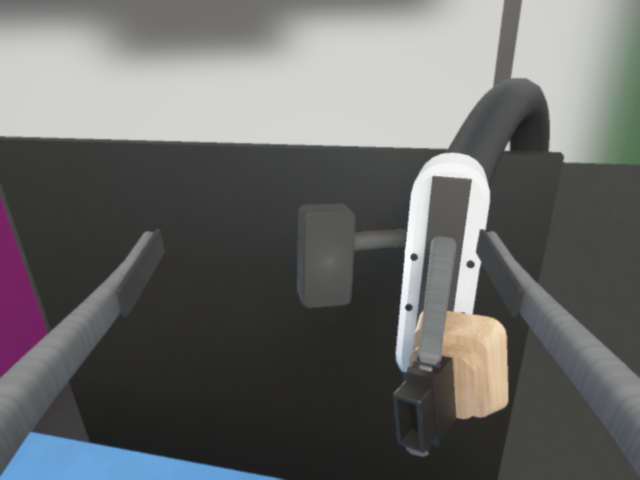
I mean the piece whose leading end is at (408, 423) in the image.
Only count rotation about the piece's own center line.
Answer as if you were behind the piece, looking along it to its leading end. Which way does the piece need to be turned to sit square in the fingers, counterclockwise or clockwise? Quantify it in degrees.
10.2° counterclockwise

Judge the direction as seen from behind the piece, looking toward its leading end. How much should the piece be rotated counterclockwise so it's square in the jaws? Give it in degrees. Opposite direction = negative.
10.2

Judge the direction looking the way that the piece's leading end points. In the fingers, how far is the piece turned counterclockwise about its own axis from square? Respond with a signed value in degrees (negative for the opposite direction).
-10.2

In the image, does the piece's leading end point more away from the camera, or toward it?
Toward

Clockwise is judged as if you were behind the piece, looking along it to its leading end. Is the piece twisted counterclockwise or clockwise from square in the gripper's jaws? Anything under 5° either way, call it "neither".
Clockwise
